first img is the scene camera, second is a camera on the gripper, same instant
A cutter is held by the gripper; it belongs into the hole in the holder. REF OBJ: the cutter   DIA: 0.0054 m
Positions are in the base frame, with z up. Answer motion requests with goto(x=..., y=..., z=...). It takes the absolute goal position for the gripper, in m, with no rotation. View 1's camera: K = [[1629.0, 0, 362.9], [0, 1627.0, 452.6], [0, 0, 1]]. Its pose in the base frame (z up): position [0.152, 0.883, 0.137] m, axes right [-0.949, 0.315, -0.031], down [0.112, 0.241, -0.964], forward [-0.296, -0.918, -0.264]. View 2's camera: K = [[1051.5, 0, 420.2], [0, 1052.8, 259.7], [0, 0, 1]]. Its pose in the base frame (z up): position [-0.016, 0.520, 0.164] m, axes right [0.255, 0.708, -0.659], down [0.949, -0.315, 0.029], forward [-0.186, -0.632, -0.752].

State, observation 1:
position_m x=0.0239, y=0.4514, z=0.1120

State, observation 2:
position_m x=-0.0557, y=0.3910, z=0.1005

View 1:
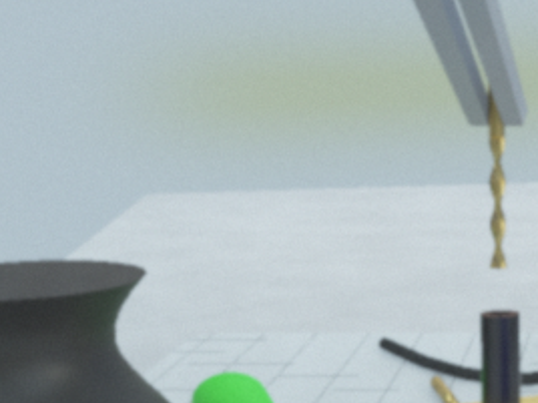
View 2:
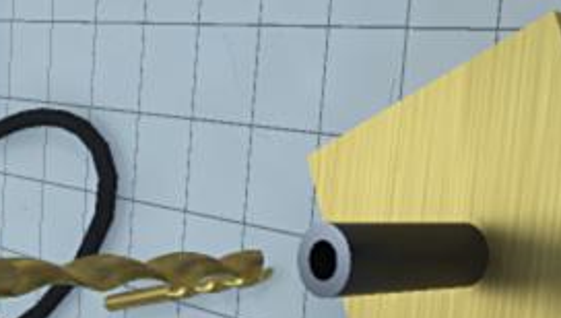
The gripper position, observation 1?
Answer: x=0.0239, y=0.4514, z=0.1120
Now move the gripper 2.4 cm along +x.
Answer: goto(x=-0.0317, y=0.3910, z=0.1005)
